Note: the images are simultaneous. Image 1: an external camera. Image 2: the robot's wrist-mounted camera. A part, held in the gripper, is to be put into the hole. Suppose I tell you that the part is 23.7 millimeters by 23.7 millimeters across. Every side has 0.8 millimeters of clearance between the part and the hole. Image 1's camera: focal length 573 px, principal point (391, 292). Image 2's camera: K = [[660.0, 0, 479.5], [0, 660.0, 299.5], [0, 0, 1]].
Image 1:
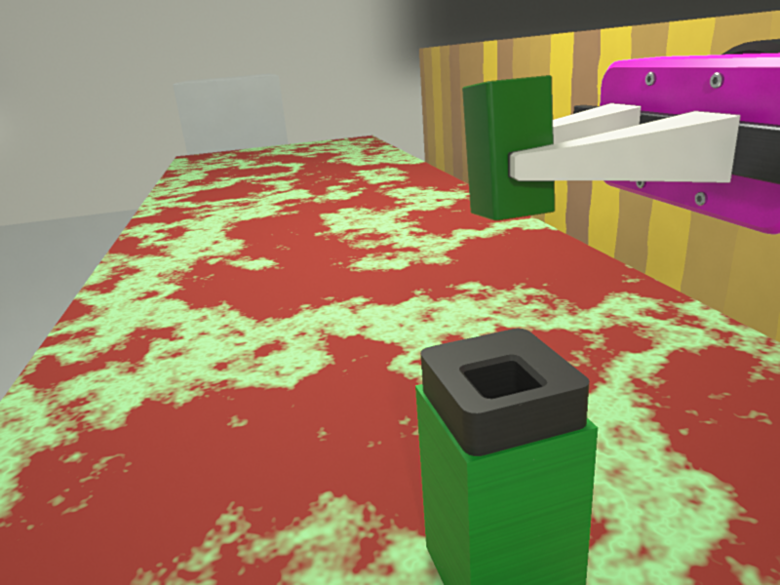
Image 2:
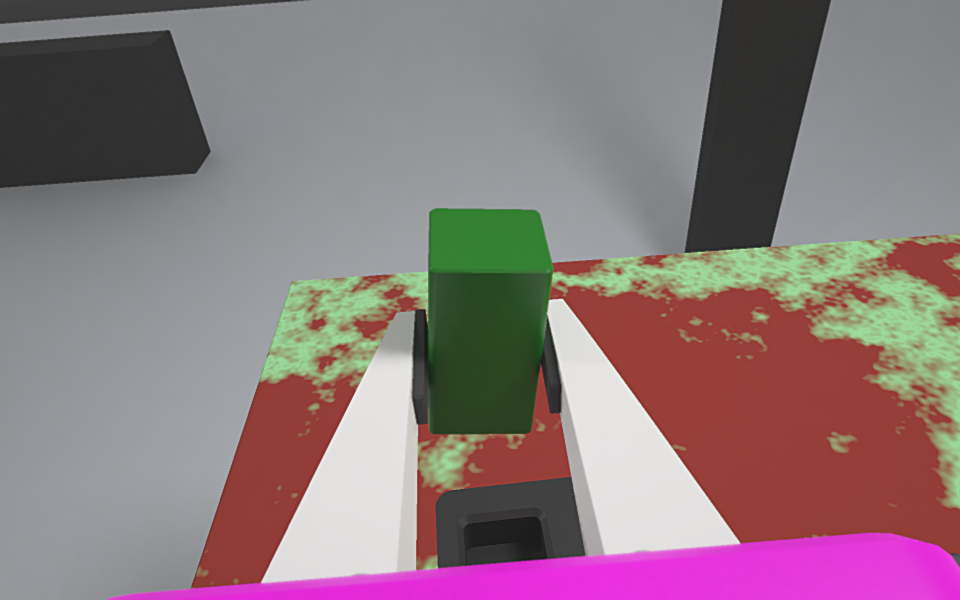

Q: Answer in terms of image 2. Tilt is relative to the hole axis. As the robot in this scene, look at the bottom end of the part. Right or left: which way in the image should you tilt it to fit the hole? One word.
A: right
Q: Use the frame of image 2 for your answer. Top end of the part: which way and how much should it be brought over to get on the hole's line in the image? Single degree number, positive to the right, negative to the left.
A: -6°
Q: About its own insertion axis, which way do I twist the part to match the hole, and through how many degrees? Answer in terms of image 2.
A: Counterclockwise, through 2 degrees.
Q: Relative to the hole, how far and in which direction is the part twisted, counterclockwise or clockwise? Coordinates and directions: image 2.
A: It's twisted 2° clockwise.
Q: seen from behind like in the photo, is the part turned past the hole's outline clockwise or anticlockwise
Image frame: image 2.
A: clockwise
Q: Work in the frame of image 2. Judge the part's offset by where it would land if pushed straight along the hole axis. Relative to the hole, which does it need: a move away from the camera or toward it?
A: away
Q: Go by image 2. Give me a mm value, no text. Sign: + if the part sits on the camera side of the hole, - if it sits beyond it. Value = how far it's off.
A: 2.0
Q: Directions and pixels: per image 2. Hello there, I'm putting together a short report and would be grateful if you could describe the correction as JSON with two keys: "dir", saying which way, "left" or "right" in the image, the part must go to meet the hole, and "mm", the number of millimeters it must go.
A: {"dir": "right", "mm": 3.9}
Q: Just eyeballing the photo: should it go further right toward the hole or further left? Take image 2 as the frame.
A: It should go further right.
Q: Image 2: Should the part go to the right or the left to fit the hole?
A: It should go to the right.
